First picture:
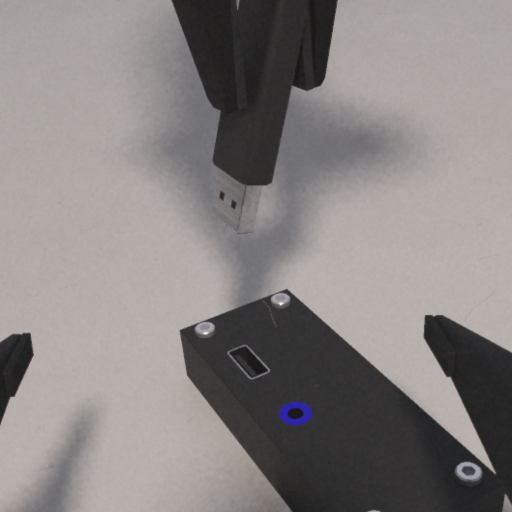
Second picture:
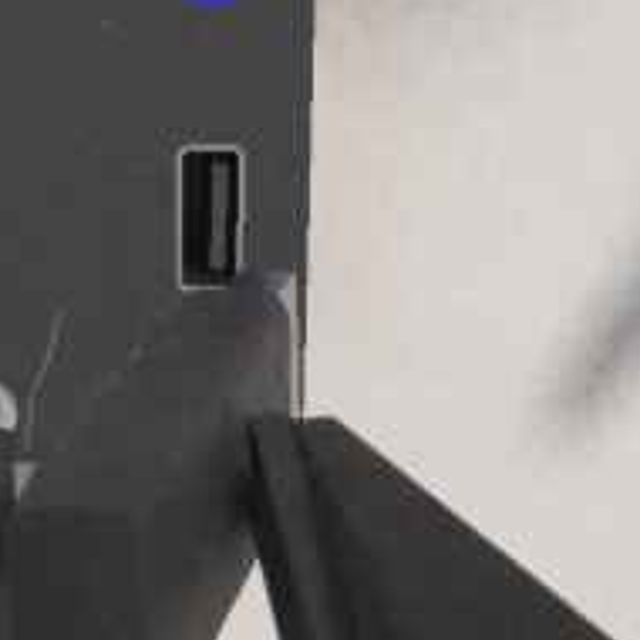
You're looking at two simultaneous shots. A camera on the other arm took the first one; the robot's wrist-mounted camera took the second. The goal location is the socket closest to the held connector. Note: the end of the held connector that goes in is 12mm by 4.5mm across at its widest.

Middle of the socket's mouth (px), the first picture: [248, 361]
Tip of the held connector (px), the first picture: [231, 223]
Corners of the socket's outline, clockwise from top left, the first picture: [228, 352], [245, 345], [269, 371], [251, 378]
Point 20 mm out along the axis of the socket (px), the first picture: [241, 298]
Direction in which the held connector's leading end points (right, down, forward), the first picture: [-0.18, 0.89, 0.43]
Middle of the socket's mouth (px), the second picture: [210, 218]
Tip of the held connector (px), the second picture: [268, 349]
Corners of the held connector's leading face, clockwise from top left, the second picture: [236, 269], [297, 271], [299, 428], [240, 425]
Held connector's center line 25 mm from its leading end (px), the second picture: [194, 461]
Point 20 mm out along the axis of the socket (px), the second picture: [231, 276]
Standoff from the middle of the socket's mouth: 42 mm
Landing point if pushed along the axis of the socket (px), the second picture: [217, 214]
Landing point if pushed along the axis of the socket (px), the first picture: [246, 363]

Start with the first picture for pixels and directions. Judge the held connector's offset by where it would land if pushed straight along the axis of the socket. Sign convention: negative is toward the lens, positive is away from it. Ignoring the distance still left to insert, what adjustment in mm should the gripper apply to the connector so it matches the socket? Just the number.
1

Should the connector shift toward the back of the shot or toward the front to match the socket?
Toward the back

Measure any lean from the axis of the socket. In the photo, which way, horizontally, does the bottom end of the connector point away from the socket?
Left

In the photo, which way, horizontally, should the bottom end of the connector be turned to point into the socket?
Right

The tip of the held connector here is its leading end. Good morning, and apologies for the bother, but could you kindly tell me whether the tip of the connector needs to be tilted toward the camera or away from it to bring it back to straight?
Away

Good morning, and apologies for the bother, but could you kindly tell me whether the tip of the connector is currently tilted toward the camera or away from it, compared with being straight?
Toward

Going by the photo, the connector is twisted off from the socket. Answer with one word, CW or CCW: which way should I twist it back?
CW

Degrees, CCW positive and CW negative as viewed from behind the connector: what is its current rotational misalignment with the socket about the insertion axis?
3°

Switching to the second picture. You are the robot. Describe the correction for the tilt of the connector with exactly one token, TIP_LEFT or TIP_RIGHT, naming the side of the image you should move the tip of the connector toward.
TIP_LEFT

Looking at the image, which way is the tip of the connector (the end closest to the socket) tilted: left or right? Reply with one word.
right
